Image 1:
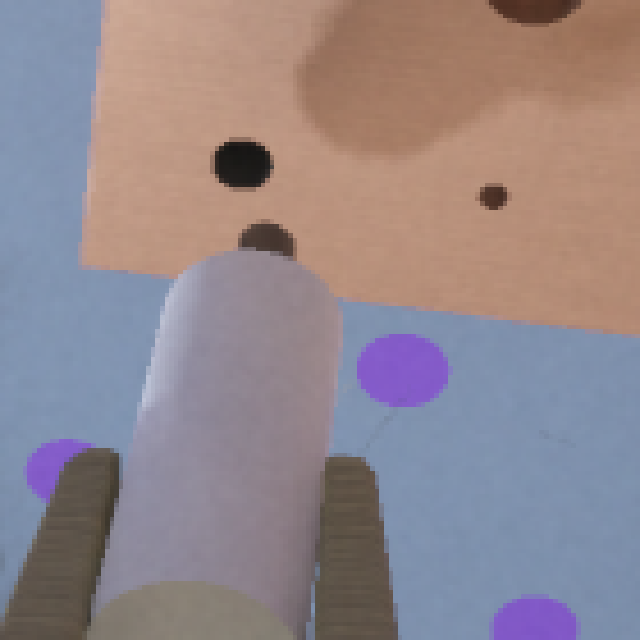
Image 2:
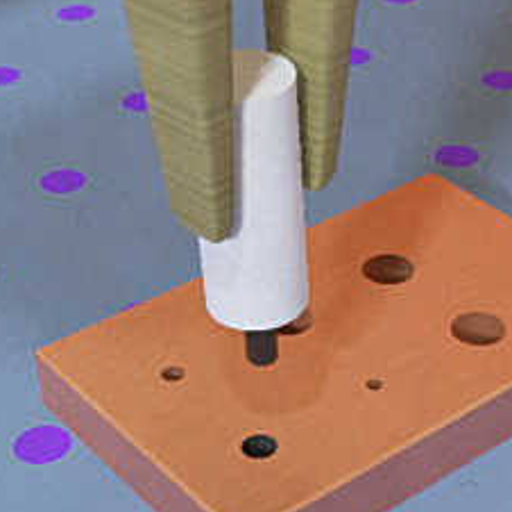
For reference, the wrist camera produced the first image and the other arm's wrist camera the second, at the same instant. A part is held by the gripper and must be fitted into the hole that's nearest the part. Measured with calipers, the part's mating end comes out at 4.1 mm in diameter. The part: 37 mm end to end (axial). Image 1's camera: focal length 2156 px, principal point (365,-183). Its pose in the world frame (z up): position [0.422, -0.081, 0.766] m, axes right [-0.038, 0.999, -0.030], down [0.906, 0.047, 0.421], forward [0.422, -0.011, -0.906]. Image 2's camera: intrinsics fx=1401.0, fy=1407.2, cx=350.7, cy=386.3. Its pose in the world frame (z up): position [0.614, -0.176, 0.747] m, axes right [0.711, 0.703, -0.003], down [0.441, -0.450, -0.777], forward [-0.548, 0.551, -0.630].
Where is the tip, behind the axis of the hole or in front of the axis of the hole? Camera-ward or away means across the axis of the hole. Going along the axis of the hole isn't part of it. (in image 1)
in front
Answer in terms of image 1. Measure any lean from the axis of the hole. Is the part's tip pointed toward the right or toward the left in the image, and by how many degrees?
Toward the right, 2.0°
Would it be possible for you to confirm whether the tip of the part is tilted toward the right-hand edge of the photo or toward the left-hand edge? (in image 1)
It is tilted toward the right-hand edge.
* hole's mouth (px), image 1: (242,164)
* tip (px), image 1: (267,245)
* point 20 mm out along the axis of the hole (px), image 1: (217,335)
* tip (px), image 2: (262,356)
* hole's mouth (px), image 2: (259,446)
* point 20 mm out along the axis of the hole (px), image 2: (251,316)
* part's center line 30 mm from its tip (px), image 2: (243,139)
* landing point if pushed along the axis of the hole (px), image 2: (266,430)
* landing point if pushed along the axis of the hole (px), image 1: (278,148)
